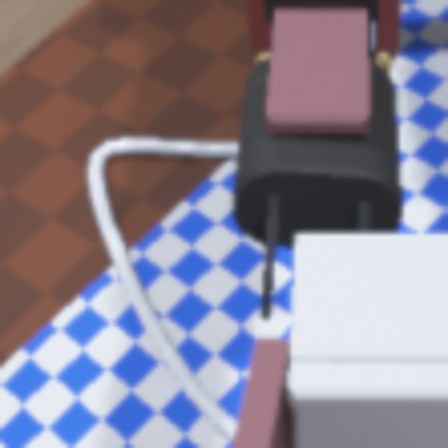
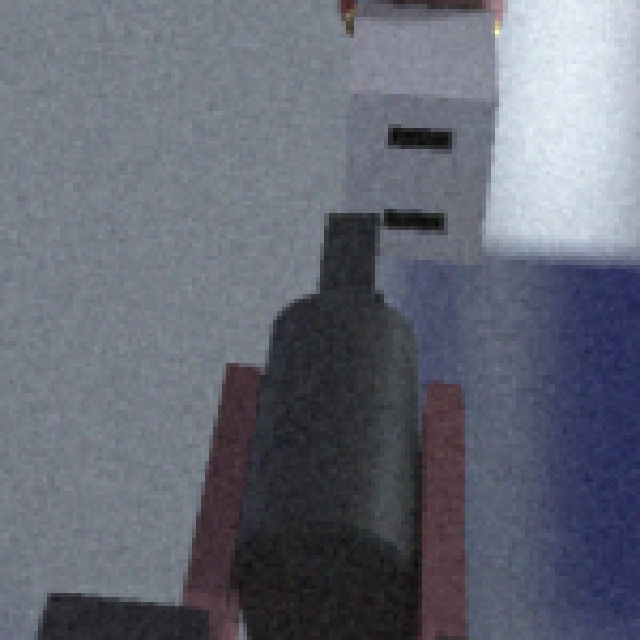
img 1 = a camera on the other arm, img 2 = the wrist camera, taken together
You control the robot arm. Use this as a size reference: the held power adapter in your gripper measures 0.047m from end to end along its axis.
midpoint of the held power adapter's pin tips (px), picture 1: (315, 308)
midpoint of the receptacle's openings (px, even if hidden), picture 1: (398, 285)
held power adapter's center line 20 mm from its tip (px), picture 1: (318, 204)
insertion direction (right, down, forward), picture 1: [-0.01, 0.54, -0.84]
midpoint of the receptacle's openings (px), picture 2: (416, 181)
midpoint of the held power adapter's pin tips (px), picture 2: (356, 256)
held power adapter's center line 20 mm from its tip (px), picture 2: (345, 382)
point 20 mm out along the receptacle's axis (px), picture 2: (412, 302)
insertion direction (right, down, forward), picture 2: [0.13, -0.52, 0.84]
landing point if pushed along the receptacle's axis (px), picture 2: (357, 242)
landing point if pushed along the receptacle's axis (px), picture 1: (314, 322)
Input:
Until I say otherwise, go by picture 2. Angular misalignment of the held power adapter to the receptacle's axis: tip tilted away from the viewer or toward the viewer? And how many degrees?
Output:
0°
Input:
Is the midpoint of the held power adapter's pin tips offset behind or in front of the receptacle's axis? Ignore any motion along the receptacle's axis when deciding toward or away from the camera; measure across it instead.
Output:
behind
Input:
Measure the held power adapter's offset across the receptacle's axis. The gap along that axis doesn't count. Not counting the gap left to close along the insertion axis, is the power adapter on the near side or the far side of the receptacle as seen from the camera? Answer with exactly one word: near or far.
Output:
far
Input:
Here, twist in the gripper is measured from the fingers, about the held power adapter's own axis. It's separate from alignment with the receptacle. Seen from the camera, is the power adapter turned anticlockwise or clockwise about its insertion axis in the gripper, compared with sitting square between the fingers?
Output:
Anticlockwise
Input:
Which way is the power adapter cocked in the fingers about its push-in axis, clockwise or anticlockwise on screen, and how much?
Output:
anticlockwise, 5°
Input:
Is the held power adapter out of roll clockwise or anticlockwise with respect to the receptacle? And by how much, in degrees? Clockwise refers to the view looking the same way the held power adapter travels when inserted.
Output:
5° anticlockwise
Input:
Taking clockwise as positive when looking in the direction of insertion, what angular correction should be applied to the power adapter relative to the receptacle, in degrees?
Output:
5°
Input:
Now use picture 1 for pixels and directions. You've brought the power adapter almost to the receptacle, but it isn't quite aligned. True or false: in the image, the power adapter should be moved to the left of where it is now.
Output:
False
